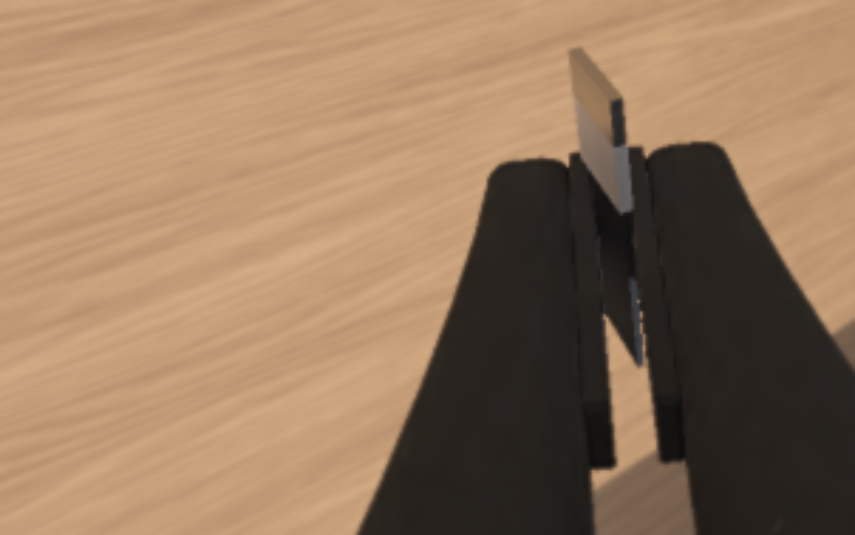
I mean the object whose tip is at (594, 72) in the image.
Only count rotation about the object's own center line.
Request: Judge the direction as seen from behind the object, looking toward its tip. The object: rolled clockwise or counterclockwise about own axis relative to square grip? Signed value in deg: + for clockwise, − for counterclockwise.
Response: +19
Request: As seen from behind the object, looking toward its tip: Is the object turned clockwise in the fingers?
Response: Yes
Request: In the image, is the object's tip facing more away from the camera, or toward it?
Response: Toward
